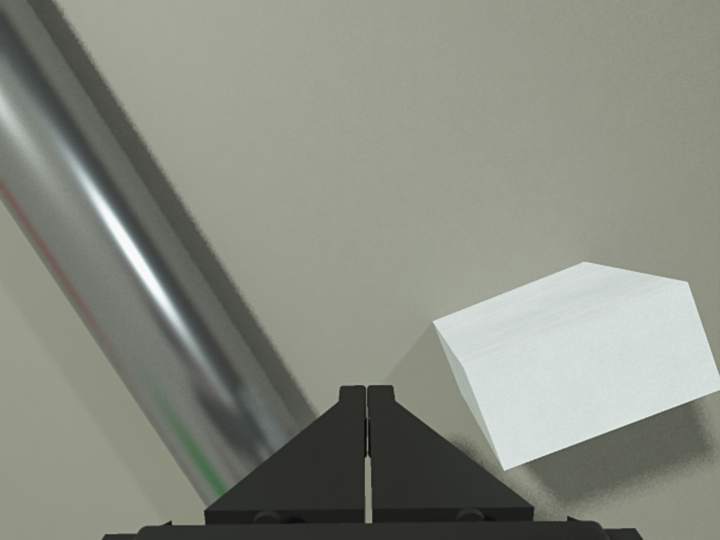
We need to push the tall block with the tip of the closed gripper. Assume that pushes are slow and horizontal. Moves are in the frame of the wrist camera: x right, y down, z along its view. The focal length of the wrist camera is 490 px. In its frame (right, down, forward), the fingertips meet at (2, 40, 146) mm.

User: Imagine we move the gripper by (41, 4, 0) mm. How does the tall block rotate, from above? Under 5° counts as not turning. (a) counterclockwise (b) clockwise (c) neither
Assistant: a

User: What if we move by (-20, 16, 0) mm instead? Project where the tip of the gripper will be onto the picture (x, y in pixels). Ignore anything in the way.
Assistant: (301, 455)

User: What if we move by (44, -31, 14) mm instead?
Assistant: (500, 297)
